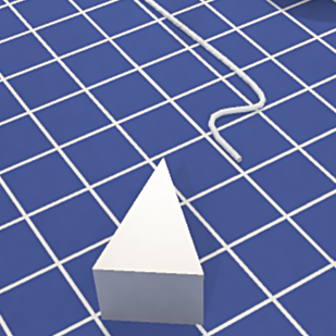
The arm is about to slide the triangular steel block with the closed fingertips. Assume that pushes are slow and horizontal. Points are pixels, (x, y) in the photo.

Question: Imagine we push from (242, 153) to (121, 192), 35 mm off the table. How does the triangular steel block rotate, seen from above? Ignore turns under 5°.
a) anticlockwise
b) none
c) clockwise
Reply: a
